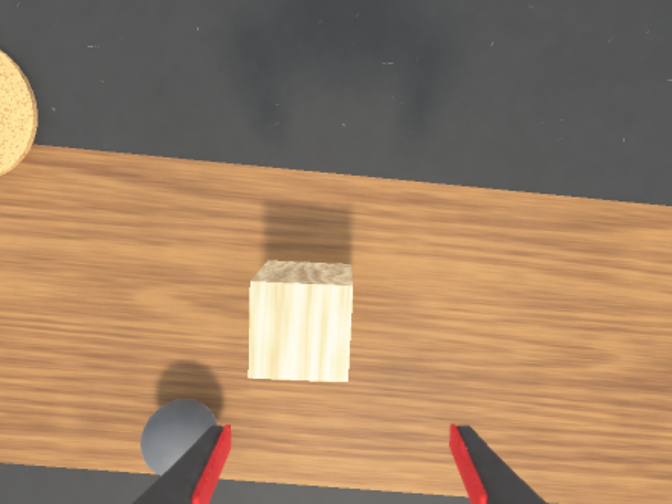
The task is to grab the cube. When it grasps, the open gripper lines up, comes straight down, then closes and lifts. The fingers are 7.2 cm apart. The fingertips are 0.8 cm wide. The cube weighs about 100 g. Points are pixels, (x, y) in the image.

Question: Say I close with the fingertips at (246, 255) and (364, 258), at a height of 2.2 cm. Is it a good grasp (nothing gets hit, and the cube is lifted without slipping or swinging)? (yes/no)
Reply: no
